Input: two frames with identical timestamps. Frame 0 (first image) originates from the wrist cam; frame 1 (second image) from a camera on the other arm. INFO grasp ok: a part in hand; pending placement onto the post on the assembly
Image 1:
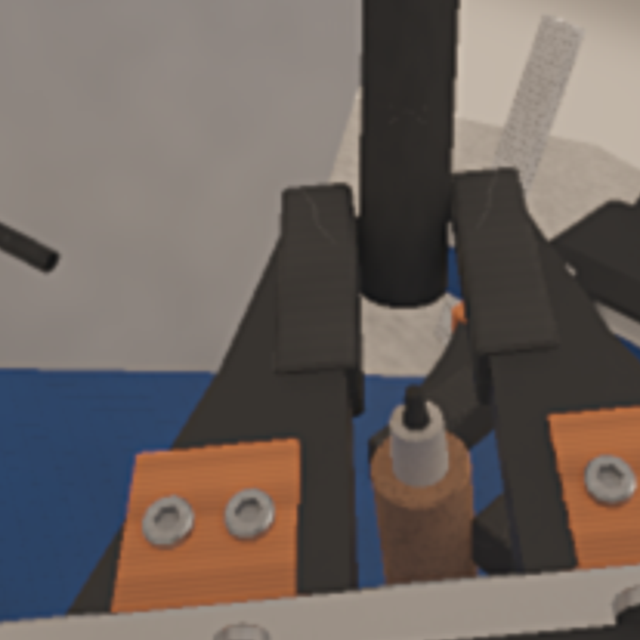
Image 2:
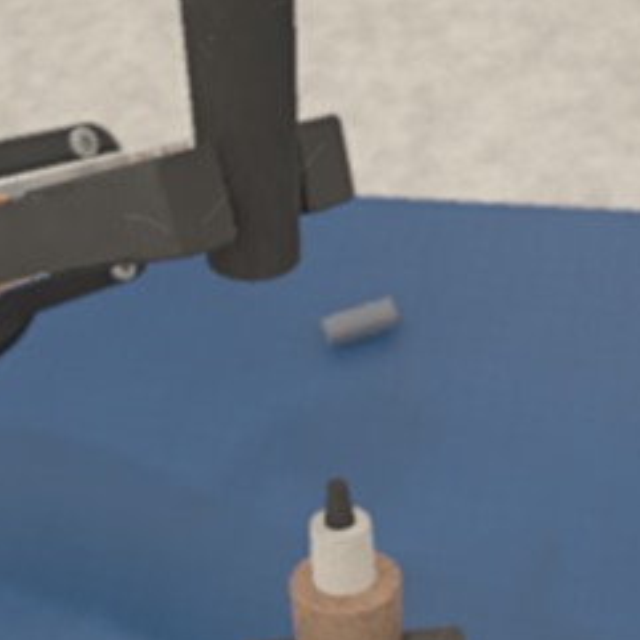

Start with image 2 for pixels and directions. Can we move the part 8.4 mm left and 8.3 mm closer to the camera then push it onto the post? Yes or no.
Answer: No. That move goes the wrong way. Swing the part's back end 3.6 degrees left and 12.9 degrees farther from the camera, pivoting on its leading end. Move the part 8.4 mm right and 8.3 mm closer to the camera. Then push it straight on.
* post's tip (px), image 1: [413, 390]
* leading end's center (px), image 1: [401, 288]
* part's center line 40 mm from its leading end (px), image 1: [410, 8]
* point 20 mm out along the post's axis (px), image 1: [404, 295]
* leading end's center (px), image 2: [253, 259]
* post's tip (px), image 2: [336, 483]
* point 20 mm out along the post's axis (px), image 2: [326, 353]
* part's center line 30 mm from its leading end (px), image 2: [237, 4]
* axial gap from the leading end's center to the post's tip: 31.0 mm
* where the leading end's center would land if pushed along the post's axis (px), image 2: [278, 462]
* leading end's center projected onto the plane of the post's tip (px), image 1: [417, 447]

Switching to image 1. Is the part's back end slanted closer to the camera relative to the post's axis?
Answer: no

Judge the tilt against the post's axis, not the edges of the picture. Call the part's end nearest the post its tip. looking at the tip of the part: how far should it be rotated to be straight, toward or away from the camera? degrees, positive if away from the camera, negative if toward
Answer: +11.6°

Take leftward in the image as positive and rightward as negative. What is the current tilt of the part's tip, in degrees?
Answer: 6.7°

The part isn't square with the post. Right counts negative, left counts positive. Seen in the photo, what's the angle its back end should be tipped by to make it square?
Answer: 6.7°
